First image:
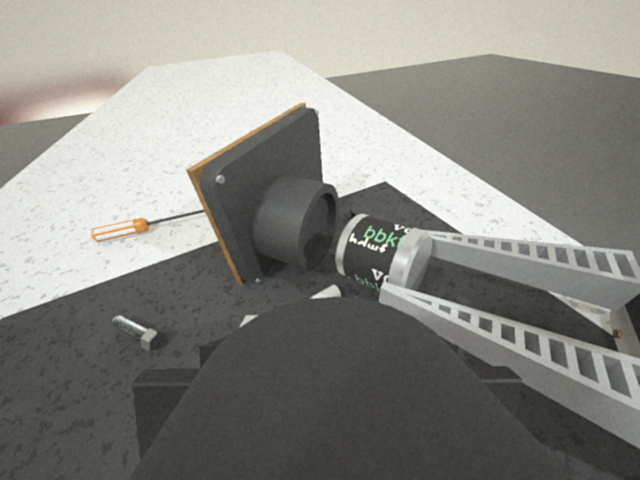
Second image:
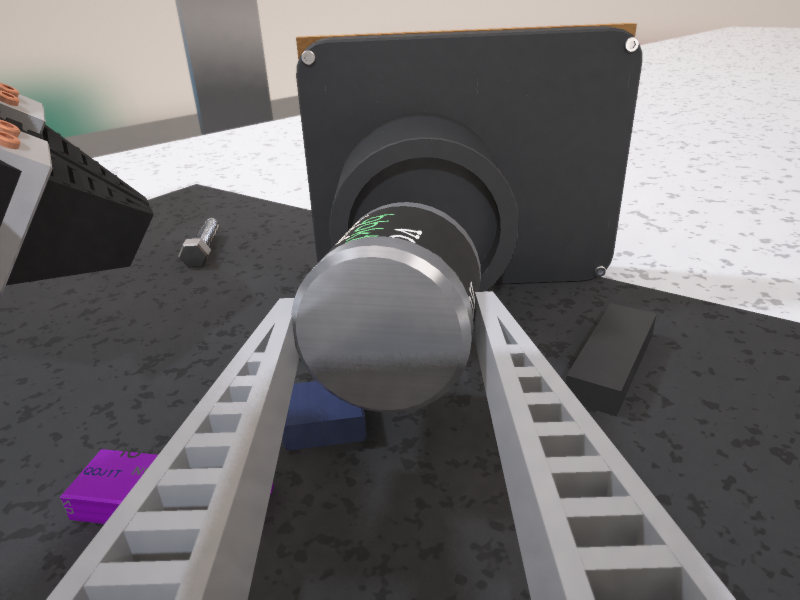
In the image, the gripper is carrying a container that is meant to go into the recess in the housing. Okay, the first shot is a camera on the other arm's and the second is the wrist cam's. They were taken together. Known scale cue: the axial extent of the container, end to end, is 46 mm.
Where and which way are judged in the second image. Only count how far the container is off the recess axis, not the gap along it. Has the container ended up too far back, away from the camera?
Yes
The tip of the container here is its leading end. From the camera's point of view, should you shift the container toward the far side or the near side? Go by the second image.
The near side
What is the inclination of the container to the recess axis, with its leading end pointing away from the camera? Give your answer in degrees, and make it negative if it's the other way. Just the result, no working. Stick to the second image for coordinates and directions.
7
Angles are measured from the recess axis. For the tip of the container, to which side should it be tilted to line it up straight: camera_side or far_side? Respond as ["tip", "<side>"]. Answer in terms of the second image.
["tip", "camera_side"]
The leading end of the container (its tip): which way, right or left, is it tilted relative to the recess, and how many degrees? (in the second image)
Right, 10°
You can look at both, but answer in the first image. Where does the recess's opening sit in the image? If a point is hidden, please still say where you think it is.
[321, 228]
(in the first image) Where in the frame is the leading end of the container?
[352, 244]
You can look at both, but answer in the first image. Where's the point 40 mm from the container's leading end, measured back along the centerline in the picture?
[408, 264]
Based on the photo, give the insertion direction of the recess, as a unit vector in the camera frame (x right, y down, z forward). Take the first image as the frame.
[-0.89, -0.26, 0.38]
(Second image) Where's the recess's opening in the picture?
[424, 233]
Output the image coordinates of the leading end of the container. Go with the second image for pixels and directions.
[409, 271]
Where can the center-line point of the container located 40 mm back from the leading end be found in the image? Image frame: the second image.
[382, 326]
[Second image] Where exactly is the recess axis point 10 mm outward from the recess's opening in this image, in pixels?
[425, 244]
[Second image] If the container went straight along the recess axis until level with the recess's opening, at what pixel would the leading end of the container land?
[407, 237]
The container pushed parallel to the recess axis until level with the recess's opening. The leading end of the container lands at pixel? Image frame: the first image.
[317, 234]
